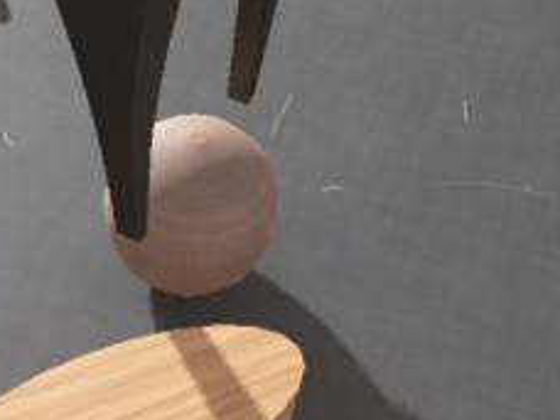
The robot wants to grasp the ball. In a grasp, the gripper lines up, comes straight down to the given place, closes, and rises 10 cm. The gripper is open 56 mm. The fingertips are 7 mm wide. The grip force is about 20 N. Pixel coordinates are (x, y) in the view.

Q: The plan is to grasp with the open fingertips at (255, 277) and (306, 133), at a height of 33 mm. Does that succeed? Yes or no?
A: No
